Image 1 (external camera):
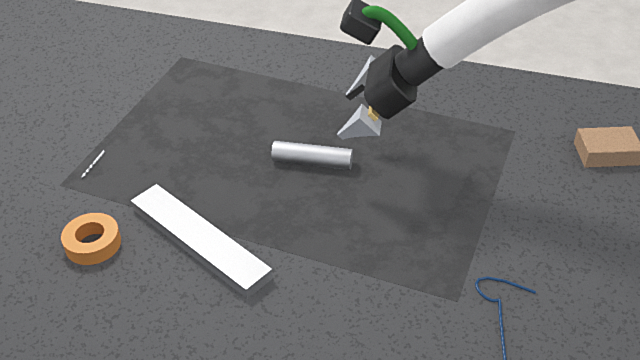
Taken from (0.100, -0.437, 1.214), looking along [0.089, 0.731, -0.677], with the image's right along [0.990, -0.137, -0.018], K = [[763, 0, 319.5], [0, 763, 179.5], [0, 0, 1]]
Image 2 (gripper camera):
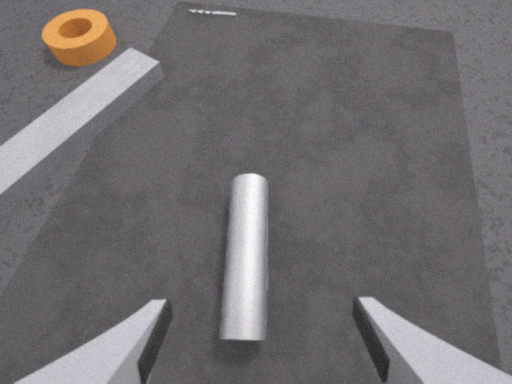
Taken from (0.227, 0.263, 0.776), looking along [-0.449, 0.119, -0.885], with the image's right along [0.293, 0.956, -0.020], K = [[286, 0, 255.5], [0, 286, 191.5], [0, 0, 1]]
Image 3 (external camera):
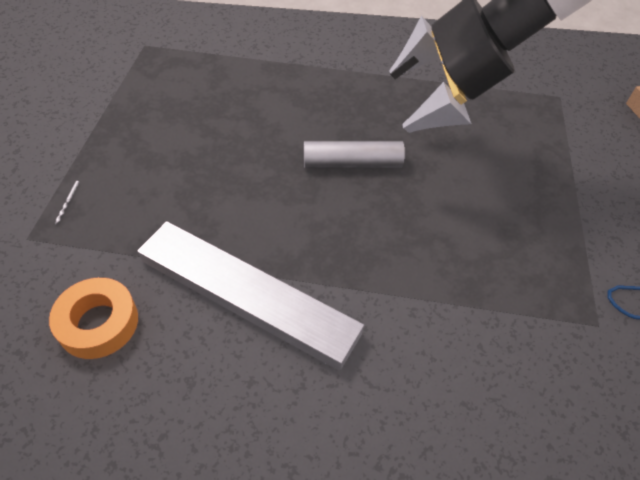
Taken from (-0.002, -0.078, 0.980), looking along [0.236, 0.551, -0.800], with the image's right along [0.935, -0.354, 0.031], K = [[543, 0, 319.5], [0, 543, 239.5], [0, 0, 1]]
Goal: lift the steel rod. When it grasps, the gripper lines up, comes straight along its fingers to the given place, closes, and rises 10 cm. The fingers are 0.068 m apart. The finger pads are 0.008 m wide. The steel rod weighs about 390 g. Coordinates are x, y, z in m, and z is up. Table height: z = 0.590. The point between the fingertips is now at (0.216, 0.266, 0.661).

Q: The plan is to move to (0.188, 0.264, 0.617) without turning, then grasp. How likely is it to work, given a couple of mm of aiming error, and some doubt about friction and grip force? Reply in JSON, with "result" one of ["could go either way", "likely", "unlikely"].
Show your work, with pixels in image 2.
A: Open fingertips: (181, 267) and (303, 265)
Their height above the table: 0.027 m
Way in: clear.
The fingers overlap it by 0.002 m from their tips.
They meet a corner or a slope.
That's too steep for friction to hold.
Answer: {"result": "unlikely"}

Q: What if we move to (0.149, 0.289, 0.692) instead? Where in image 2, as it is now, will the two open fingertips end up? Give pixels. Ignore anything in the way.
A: (180, 109) and (352, 105)

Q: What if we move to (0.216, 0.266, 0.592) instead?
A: (204, 319) and (319, 318)

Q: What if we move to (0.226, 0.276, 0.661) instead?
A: (202, 328) and (389, 326)

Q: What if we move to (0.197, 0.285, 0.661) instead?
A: (210, 248) and (374, 246)
